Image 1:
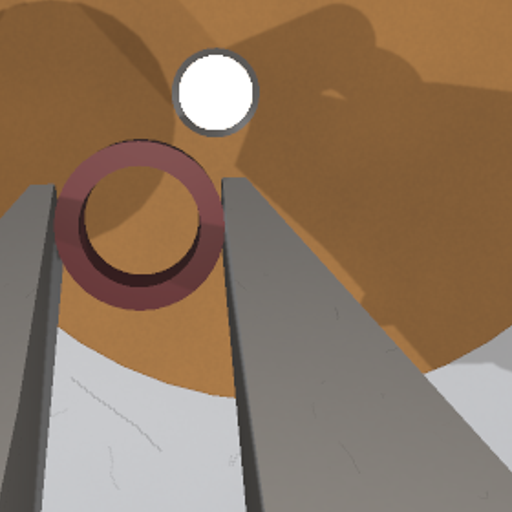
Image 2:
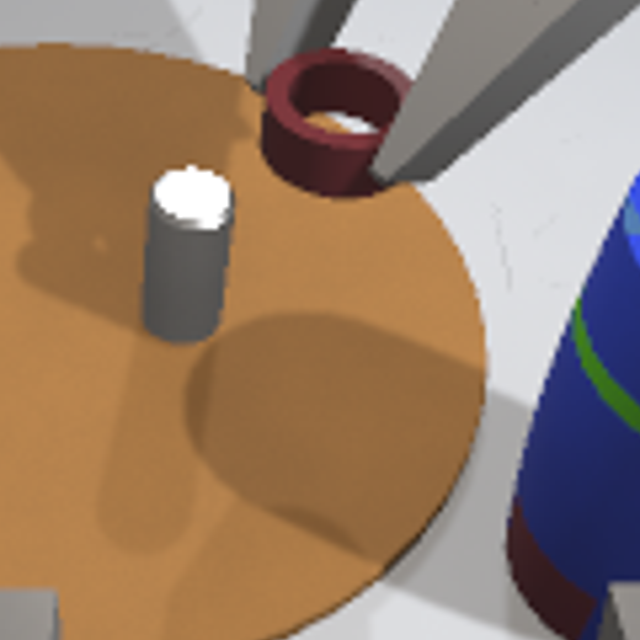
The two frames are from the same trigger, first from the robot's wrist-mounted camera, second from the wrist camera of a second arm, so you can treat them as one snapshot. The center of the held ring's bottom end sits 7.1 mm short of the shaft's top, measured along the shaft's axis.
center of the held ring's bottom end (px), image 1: (141, 218)
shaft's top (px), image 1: (215, 93)
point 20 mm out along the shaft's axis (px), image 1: (220, 91)
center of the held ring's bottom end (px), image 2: (335, 149)
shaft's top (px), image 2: (193, 193)
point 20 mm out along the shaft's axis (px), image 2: (204, 81)
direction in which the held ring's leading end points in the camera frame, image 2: [-0.07, 0.68, 0.73]
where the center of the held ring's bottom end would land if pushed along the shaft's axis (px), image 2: (328, 186)
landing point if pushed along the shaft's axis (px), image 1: (144, 212)
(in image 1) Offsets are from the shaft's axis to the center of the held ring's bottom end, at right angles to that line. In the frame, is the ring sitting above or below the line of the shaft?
Below
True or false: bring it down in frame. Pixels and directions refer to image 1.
False
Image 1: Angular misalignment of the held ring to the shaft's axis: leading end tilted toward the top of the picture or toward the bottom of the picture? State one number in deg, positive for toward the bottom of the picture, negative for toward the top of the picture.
0
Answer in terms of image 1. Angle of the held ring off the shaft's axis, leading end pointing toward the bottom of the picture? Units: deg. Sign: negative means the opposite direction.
0
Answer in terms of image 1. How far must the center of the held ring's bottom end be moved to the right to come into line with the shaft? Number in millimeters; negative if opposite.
+10
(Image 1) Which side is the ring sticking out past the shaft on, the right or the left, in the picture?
left
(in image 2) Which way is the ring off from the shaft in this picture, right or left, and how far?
Right, 19 mm
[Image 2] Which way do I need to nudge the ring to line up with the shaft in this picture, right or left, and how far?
Left, 19 mm
